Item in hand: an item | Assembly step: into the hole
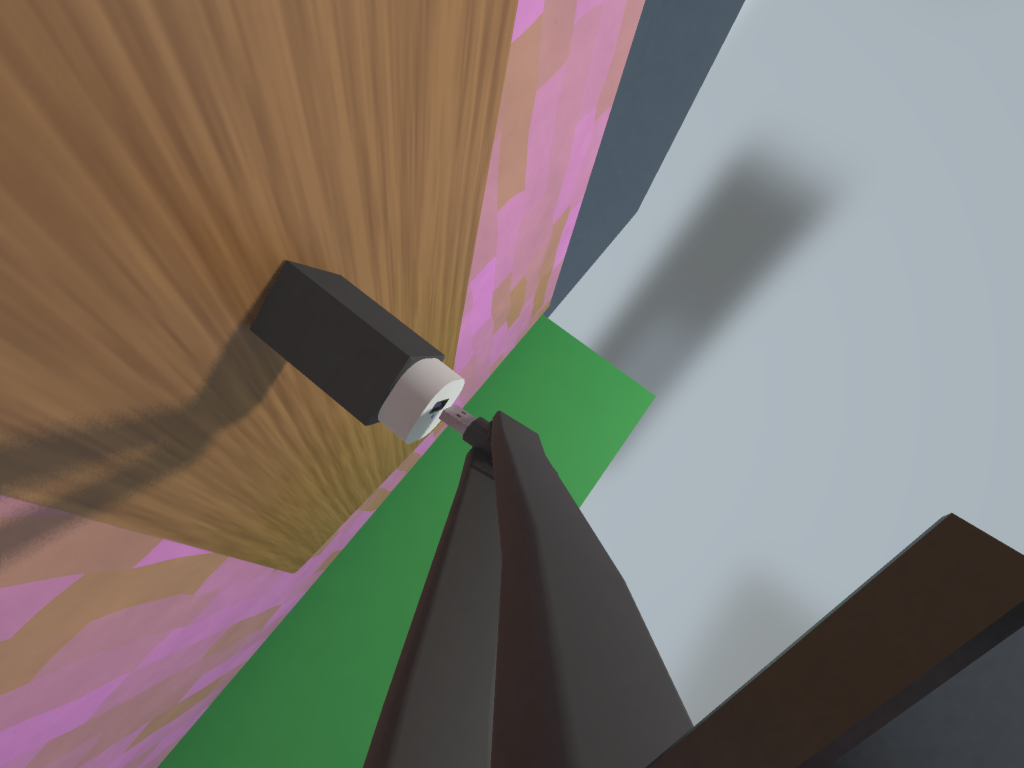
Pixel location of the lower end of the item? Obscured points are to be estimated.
(447, 411)

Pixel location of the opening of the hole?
(439, 406)

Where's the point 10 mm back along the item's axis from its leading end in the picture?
(467, 424)

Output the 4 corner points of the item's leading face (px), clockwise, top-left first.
(443, 409), (455, 403), (450, 412), (438, 418)

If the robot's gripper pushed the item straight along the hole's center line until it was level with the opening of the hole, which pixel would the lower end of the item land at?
(439, 405)

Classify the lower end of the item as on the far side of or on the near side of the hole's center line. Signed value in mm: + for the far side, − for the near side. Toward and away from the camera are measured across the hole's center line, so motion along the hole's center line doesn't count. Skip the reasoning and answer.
-1

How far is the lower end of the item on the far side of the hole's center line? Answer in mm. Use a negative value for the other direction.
-1

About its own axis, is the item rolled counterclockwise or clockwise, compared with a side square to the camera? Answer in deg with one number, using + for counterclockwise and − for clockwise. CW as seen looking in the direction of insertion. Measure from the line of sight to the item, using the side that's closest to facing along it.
23

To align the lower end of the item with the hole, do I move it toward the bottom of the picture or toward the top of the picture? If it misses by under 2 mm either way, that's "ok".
ok

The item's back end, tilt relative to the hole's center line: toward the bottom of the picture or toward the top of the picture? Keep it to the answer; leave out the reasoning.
up

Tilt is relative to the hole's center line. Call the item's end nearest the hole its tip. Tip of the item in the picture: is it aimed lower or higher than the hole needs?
lower
